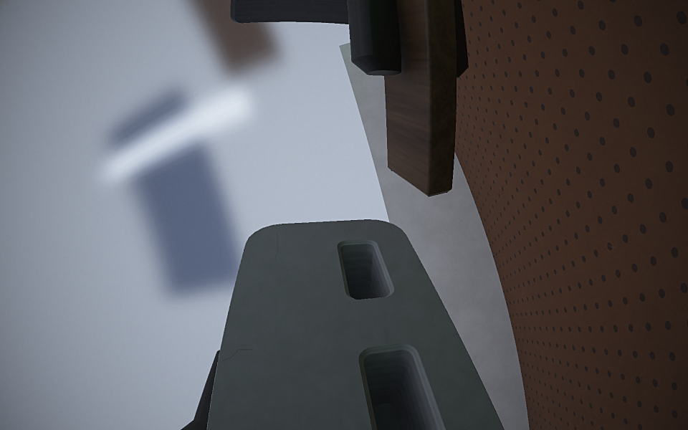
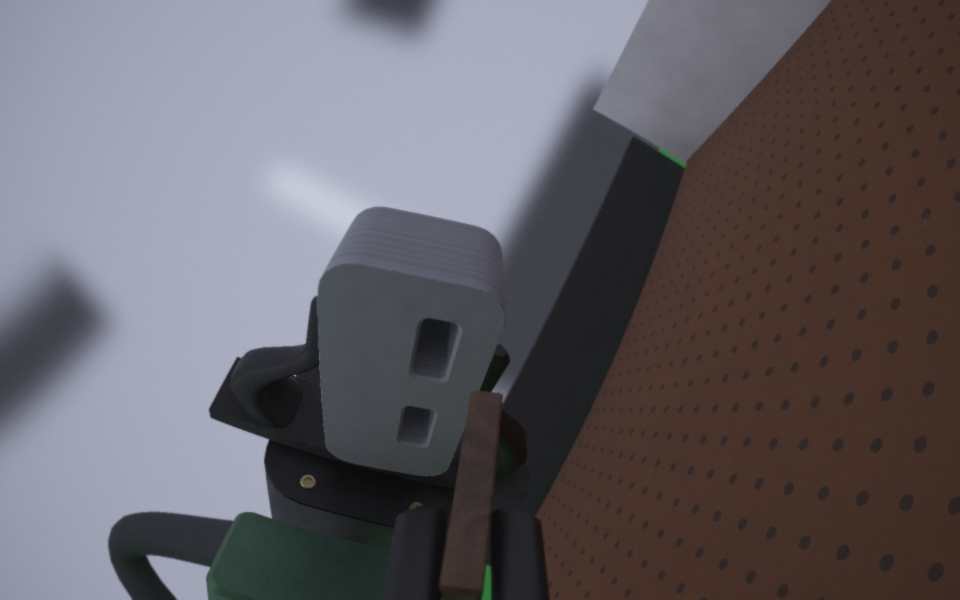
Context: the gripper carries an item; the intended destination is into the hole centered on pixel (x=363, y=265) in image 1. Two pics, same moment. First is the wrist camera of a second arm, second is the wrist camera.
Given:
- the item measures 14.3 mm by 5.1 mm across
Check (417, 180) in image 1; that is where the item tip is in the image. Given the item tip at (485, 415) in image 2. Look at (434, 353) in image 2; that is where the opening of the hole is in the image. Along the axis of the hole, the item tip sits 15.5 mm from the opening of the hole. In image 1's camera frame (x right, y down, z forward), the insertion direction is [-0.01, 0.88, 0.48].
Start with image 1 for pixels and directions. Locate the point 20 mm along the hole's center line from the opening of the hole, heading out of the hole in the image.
(368, 163)
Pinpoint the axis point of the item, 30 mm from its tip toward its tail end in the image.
(413, 5)
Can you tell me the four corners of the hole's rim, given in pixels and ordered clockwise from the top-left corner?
(339, 242), (372, 240), (392, 293), (350, 297)
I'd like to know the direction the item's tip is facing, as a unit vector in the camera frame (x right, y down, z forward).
[0.08, 0.87, 0.49]
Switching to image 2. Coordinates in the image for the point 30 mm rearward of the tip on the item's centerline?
(462, 591)
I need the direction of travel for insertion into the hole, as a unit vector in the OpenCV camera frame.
[0.01, -0.61, 0.79]
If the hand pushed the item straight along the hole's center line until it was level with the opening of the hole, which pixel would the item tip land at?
(485, 351)
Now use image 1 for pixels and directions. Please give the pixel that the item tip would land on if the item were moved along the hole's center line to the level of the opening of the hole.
(407, 252)
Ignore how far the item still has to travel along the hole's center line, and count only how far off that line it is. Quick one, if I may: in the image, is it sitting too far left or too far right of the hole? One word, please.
right
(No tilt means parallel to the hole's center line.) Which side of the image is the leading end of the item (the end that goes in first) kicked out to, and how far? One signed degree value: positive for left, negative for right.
-5°
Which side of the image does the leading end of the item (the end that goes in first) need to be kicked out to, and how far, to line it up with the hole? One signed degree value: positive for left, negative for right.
5°
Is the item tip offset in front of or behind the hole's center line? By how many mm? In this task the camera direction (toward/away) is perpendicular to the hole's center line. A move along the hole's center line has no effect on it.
behind, 5.9 mm
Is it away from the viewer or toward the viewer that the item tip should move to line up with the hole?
toward
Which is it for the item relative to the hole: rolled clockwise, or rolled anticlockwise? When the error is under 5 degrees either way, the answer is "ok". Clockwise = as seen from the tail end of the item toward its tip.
anticlockwise
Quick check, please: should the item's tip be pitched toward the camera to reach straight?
Yes
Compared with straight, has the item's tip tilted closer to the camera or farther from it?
Farther from the camera.
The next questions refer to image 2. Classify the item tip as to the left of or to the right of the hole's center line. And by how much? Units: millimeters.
right, 10.1 mm
